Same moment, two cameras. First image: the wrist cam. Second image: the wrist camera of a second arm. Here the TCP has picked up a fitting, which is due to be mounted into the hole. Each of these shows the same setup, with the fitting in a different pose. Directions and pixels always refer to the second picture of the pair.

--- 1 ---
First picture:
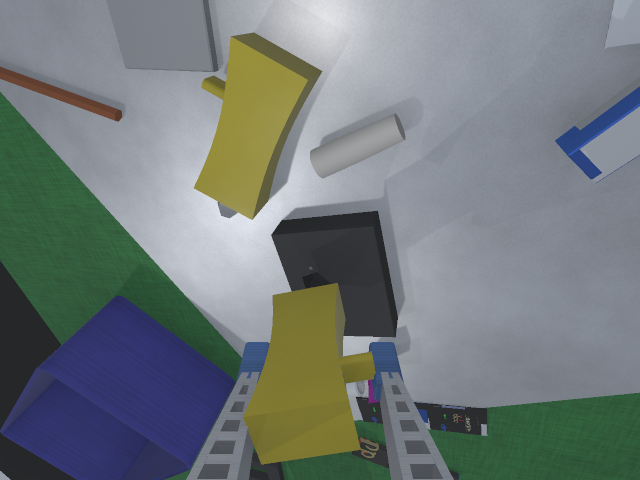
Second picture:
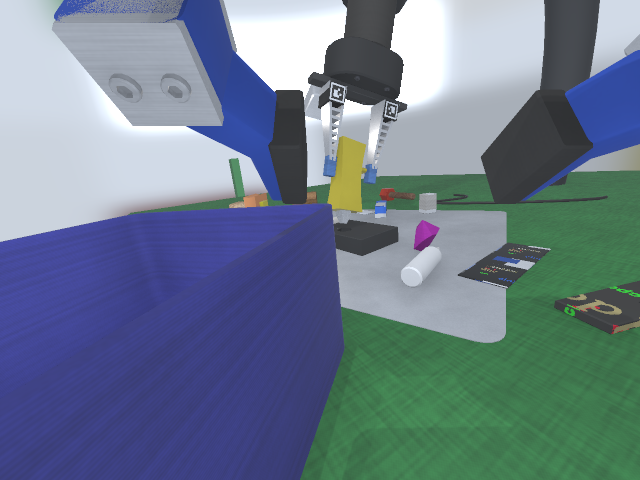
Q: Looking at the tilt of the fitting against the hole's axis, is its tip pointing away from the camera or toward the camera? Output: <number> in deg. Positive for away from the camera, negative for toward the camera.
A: -17.7
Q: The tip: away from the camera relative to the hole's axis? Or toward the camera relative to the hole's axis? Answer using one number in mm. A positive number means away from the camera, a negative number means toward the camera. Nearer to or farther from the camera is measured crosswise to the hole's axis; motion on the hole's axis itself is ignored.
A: -1
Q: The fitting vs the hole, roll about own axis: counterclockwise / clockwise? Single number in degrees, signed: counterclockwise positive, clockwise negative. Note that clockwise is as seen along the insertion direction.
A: -1.0
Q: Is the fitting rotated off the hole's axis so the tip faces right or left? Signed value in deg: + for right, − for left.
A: -7.7
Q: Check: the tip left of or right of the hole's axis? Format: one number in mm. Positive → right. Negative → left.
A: -1
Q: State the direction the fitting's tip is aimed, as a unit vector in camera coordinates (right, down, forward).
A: [-0.06, 1.00, -0.01]

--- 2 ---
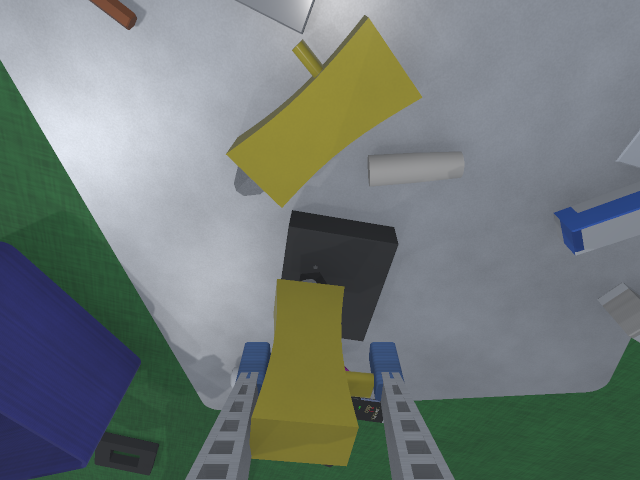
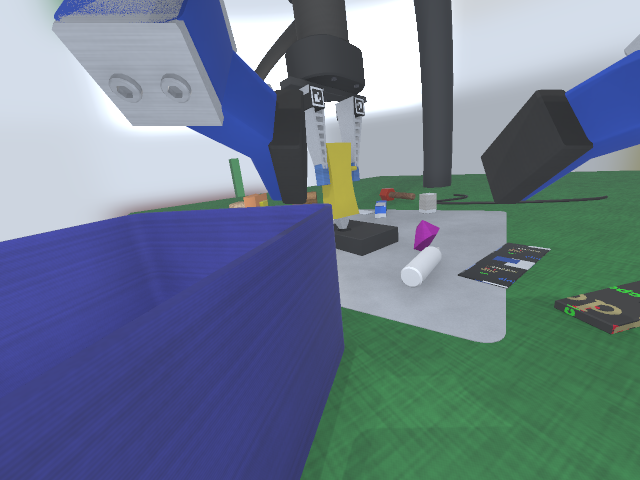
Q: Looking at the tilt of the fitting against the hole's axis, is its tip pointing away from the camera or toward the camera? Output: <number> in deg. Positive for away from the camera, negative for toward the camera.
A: -5.3
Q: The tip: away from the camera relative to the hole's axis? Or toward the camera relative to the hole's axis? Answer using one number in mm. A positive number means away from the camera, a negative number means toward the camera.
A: -1
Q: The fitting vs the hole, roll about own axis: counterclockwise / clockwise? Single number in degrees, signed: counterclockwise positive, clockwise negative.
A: 1.8
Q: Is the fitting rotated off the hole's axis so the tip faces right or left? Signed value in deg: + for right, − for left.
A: 3.0
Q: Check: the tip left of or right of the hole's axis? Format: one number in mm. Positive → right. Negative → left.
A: -1
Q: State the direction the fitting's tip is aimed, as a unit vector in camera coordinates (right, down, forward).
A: [0.15, 0.97, 0.18]

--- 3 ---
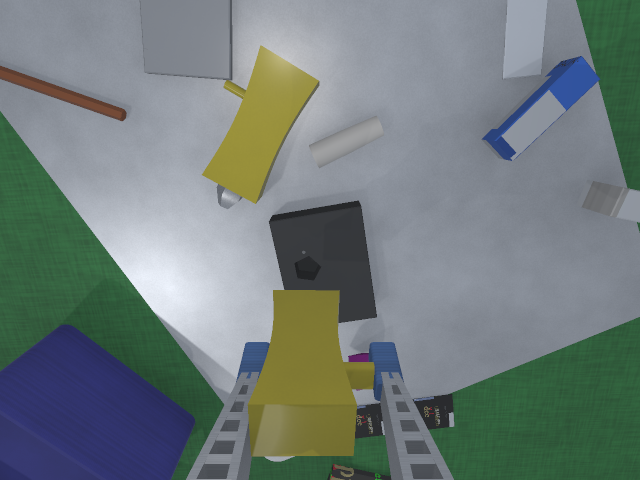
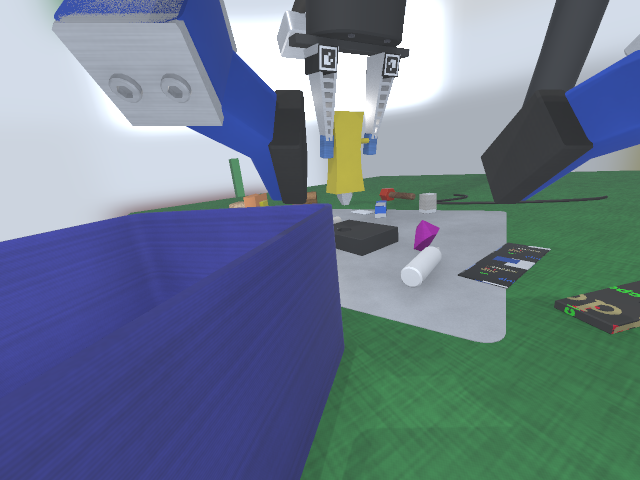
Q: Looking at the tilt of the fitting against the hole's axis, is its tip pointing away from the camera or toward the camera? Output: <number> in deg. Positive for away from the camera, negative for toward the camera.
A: 0.7
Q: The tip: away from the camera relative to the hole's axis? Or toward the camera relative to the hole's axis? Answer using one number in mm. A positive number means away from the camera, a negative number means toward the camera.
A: -3
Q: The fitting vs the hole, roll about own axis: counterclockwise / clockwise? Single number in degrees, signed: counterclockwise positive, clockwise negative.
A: -11.0
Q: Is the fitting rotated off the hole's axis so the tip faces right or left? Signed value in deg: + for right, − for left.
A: -2.5
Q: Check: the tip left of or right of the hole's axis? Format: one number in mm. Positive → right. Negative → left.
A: 3
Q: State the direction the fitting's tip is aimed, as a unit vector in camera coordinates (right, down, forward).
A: [0.06, 0.95, 0.29]
